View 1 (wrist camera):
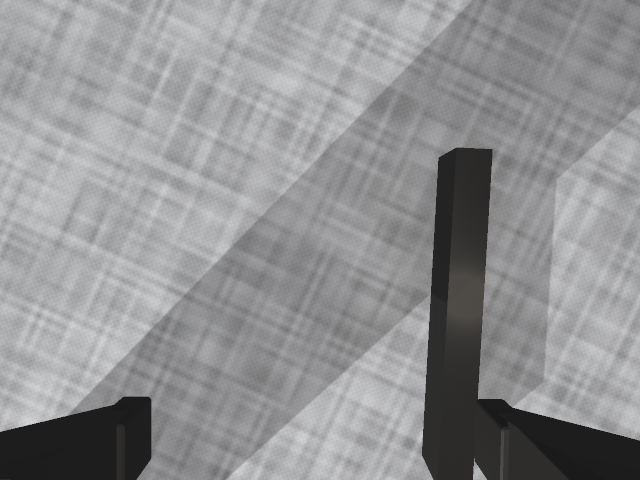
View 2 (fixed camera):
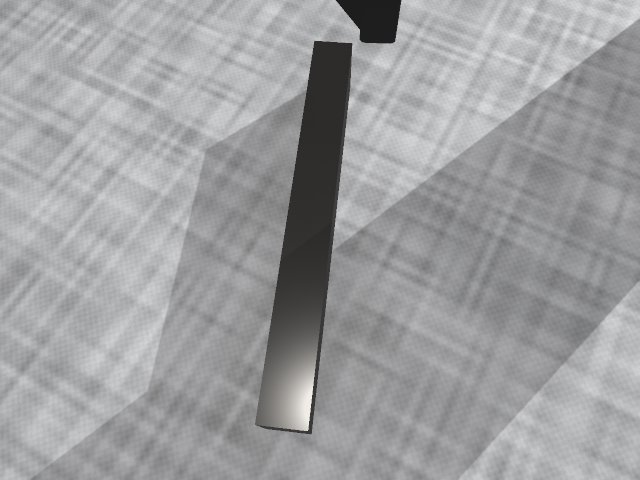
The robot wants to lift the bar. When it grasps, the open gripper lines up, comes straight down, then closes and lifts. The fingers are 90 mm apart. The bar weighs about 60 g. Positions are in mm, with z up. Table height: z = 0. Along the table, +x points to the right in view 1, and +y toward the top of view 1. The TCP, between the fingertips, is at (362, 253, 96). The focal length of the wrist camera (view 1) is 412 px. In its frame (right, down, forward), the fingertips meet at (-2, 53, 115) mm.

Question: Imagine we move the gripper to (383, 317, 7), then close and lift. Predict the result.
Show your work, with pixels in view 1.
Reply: Open fingertips: (266, 210) and (449, 212)
Their height above the table: 7 mm
Way in: a finger hits the bar at (480, 230).
Answer: A finger hits the bar on the way in.
